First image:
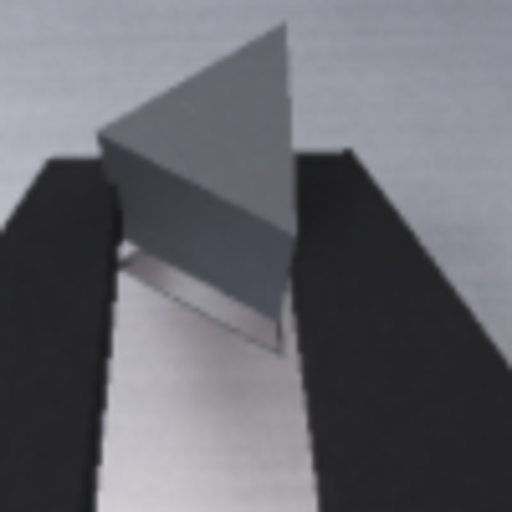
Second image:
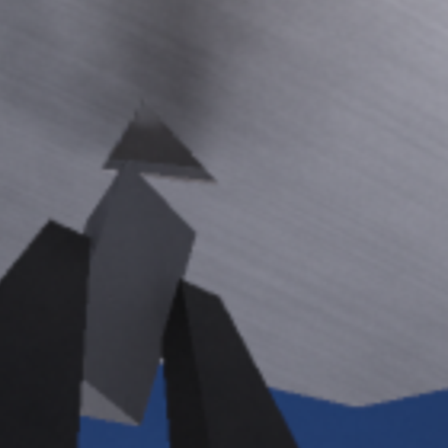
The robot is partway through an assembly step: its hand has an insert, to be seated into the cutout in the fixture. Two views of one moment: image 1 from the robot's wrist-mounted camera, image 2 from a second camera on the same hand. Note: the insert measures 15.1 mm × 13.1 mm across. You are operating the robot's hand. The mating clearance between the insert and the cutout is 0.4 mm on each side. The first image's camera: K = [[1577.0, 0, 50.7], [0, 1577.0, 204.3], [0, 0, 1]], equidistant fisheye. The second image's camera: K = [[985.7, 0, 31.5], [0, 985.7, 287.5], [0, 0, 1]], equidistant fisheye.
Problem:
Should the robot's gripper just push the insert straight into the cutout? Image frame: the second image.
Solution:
Yes. It's lined up and straight, so guide it straight in.
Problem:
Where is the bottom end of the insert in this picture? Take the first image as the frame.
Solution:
(224,236)
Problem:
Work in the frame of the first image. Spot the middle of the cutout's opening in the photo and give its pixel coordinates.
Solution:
(223,262)
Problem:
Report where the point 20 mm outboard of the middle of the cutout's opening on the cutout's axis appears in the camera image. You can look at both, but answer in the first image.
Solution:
(225,200)
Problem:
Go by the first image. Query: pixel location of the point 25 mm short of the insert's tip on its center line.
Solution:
(226,144)
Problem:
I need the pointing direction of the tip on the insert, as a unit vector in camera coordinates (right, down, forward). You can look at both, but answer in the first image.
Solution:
[0.10, 0.27, 0.96]
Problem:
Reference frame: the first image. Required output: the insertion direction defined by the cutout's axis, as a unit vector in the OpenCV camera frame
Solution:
[0.10, 0.27, 0.96]
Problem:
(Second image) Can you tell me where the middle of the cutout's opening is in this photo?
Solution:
(153,153)
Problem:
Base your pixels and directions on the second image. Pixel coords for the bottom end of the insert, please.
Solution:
(136,205)
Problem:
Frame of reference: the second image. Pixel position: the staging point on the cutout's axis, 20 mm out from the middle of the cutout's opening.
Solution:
(113,273)
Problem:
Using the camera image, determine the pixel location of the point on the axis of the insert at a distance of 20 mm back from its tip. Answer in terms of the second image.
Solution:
(93,335)
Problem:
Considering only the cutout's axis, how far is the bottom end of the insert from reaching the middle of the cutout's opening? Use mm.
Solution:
9.1 mm
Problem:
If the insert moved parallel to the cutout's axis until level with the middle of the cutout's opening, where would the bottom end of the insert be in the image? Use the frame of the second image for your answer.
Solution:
(153,153)
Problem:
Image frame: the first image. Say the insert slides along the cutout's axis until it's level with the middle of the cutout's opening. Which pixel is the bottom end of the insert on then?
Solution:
(223,262)
